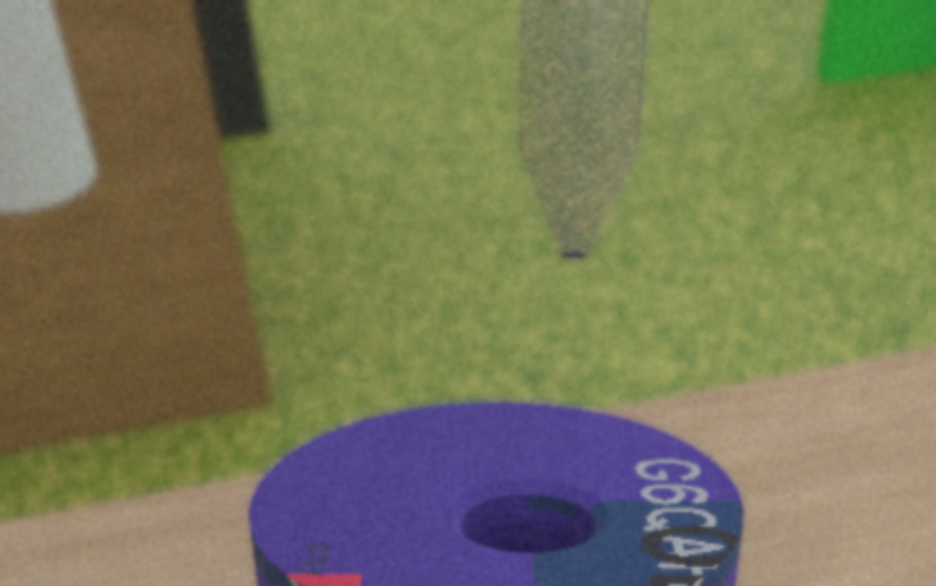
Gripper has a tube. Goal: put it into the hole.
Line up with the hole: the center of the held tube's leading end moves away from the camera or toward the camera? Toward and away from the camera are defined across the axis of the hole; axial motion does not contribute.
toward

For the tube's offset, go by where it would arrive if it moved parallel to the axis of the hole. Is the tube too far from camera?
Yes

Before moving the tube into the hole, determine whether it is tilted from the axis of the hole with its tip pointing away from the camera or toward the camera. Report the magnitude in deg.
2° toward
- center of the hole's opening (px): (528, 514)
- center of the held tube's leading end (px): (574, 255)
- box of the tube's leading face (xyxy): [559, 252, 588, 259]
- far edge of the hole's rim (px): (530, 484)
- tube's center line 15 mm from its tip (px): (580, 112)
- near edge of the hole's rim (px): (526, 547)
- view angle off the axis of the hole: 63°
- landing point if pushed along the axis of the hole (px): (566, 473)
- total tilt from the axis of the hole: 2°
